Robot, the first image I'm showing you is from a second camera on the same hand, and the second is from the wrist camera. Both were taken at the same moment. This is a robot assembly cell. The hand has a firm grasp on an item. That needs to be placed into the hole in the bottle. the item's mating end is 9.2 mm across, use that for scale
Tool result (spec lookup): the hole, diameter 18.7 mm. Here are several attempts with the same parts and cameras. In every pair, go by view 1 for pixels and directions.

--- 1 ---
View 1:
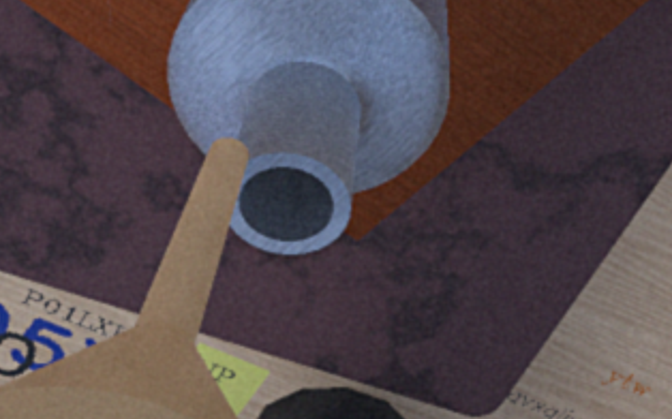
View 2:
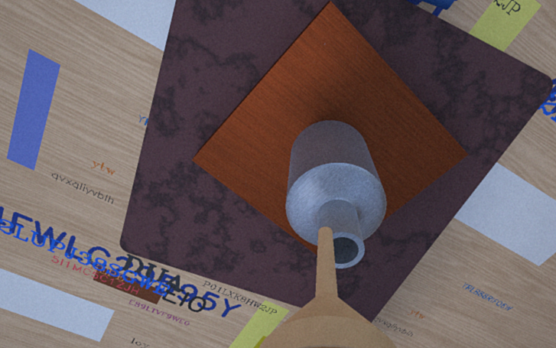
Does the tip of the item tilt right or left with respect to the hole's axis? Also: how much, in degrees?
Right, 2°
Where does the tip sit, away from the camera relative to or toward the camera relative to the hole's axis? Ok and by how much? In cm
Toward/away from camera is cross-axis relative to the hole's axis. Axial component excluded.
Toward, 1.13 cm
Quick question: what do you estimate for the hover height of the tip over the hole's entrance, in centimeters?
0.25 cm

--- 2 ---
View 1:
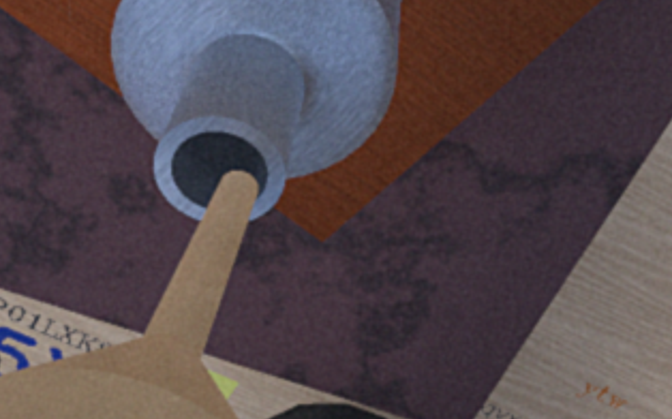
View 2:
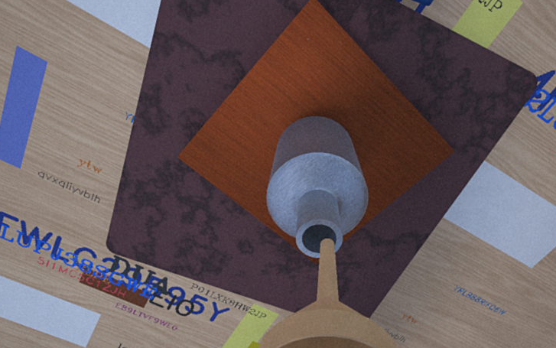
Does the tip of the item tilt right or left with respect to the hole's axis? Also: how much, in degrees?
Right, 4°
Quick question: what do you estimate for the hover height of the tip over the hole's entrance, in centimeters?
0.34 cm

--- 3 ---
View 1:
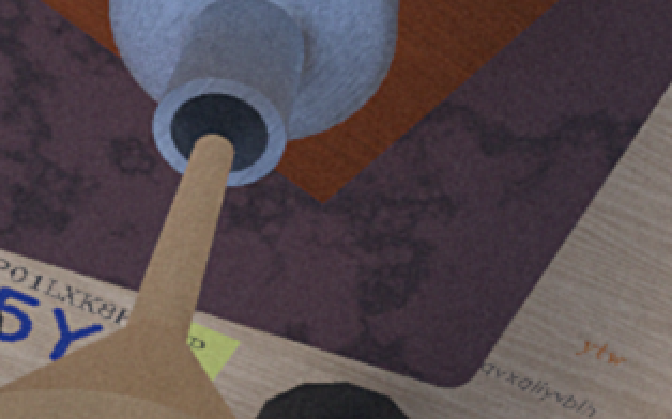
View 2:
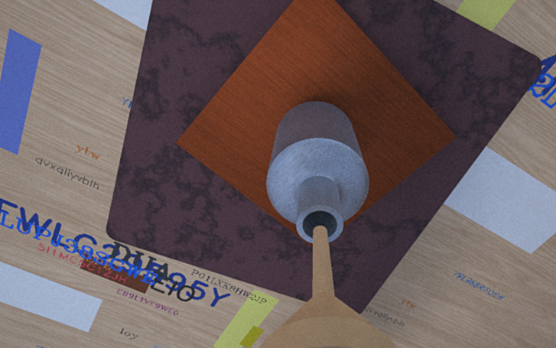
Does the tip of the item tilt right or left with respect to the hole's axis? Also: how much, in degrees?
0°
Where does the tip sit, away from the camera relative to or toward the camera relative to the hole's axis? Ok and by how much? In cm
0.00 cm
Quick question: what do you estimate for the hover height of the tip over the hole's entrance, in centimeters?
0.54 cm

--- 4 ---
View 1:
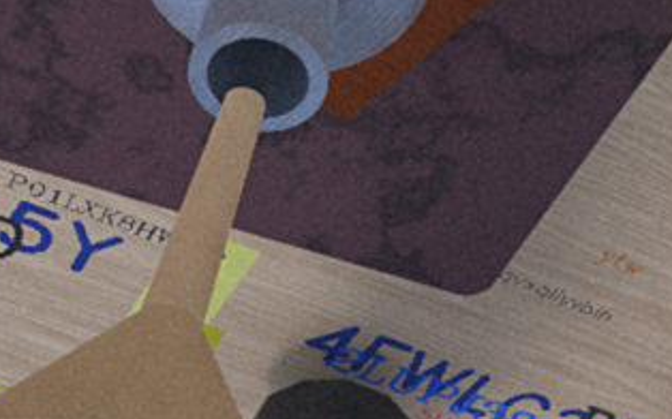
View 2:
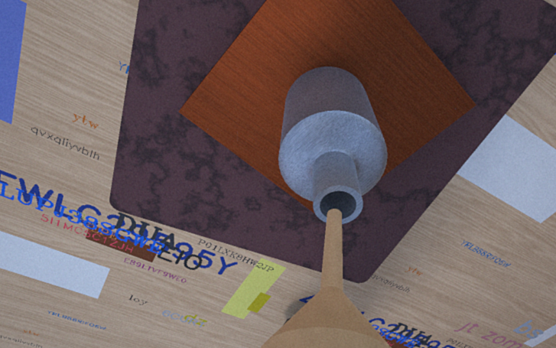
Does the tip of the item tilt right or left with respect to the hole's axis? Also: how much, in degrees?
Right, 4°
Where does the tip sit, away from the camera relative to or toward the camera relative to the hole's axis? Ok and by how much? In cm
Away, 0.28 cm
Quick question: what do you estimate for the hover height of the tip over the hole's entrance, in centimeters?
0.39 cm

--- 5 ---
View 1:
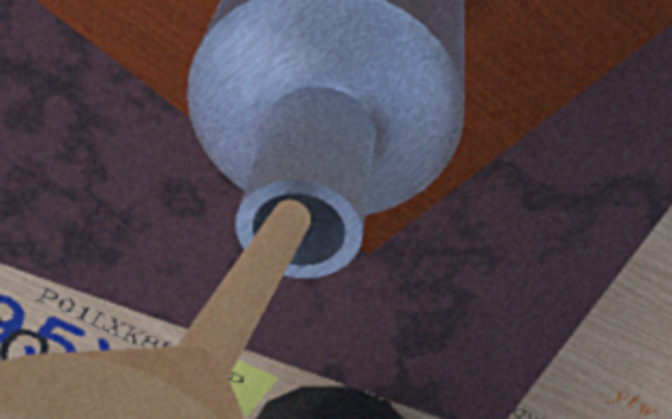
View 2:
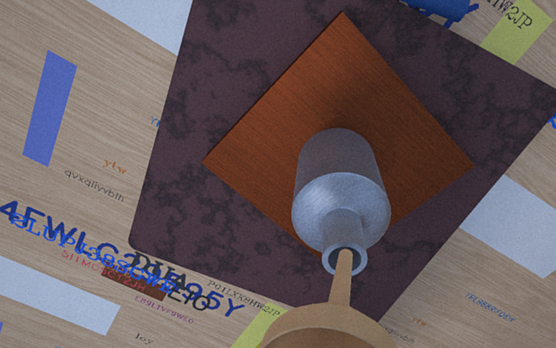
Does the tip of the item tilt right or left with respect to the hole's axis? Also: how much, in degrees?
Right, 10°
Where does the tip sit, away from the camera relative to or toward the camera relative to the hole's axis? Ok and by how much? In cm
Toward, 0.76 cm
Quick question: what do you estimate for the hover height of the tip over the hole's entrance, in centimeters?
0.54 cm
